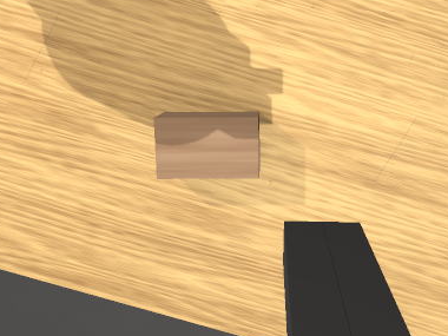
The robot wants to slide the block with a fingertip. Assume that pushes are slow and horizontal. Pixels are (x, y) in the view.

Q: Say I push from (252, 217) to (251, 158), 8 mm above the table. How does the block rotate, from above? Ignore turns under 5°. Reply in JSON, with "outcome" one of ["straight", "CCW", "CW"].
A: {"outcome": "CCW"}
